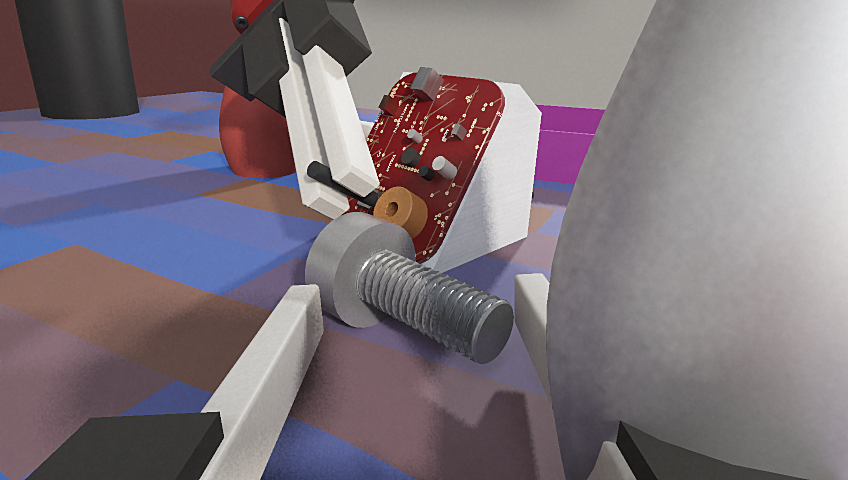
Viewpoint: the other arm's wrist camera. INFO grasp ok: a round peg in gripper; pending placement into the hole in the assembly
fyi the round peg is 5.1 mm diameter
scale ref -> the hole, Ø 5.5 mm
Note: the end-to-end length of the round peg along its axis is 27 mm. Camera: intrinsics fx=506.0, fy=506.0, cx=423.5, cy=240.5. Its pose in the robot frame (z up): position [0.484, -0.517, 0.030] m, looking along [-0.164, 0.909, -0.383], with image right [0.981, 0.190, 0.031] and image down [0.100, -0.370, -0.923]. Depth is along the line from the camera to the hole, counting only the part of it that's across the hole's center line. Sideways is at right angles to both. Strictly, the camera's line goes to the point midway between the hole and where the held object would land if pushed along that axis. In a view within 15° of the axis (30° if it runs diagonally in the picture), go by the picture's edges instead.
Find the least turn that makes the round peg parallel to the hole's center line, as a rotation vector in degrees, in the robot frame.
[-4, -1, -4]
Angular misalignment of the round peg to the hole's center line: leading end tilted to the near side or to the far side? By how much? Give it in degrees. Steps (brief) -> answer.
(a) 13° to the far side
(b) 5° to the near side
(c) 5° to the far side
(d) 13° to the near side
If it were straight, the round peg would be seen about 48° from end-on
It's seen about 43° from end-on
Its tail end leans 48 - 43 = 5° to the near side, so its leading end points to the far side
Final answer: c
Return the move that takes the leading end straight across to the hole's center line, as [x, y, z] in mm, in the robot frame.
[-0.2, 0.4, 0.3]
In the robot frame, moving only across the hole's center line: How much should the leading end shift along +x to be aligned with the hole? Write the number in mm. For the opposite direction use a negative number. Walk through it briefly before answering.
Move toward the bottom of the picture ≈ -0.3 mm, along [-0.41, -0.40, -0.82]
Move to the far side ≈ 0.5 mm, along [-0.78, 0.61, 0.10]
x: -0.3 × -0.41 + 0.5 × -0.78 = -0.3 mm
Final answer: -0.3
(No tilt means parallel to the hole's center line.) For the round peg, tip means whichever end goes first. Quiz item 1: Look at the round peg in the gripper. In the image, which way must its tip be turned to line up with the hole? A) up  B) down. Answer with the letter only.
B
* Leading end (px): (371,198)
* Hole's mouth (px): (391,209)
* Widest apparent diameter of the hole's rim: 16 px
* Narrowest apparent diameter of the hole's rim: 11 px
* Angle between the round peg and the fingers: 97°
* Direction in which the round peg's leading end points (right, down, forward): [0.53, 0.24, 0.81]
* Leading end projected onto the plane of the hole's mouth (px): (391,210)
